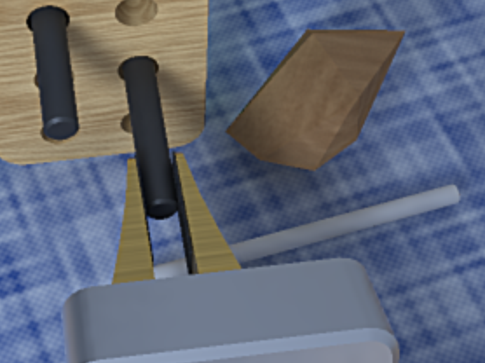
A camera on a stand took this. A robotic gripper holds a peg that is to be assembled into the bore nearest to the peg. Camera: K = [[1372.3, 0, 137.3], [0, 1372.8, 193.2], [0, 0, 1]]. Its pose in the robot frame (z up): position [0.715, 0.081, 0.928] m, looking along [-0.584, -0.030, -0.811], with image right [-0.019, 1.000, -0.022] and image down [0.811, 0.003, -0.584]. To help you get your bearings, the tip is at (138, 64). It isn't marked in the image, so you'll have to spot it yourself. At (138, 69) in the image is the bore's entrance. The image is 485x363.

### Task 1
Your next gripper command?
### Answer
Shift the peg 2.4 mm away from the viewer. Then slide it straight in.
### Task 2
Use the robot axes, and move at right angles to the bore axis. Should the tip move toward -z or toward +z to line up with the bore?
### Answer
-z
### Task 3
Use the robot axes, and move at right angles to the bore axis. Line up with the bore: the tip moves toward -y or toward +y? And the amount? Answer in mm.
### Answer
0.0 mm
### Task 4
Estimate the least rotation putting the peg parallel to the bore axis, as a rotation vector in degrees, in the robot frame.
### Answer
[0, 0, 0]
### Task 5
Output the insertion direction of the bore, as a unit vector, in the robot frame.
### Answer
[-0.99, -0.15, 0.00]
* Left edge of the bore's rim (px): (117, 72)
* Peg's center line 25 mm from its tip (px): (148, 128)
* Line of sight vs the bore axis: 49°
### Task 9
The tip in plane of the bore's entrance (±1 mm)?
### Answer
Yes
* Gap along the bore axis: 0.2 mm
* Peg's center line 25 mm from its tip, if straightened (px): (148, 128)
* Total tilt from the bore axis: 0°
